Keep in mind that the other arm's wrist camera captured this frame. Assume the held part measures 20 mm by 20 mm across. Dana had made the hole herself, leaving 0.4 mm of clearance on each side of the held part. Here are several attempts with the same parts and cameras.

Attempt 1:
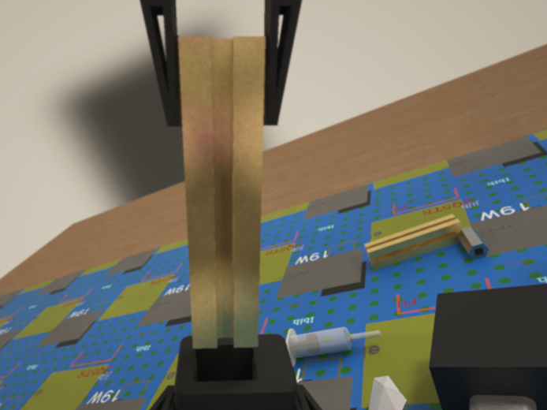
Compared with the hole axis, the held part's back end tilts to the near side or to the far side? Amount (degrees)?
0°
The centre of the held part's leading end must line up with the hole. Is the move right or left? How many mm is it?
0 mm
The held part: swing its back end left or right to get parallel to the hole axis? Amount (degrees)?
0°
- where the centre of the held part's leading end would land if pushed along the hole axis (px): (225, 361)
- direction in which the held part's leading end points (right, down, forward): [0.01, 0.92, 0.40]

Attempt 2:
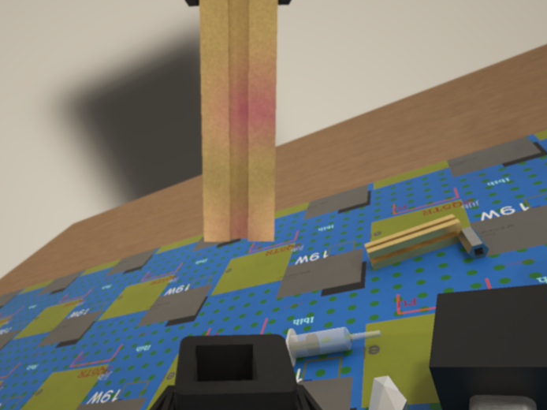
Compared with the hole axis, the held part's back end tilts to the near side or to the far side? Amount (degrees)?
11° to the far side
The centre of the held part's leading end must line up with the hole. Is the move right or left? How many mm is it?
5 mm left
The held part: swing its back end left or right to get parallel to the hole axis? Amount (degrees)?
0°
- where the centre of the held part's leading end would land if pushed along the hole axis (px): (238, 354)
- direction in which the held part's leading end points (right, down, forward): [0.01, 0.98, 0.21]
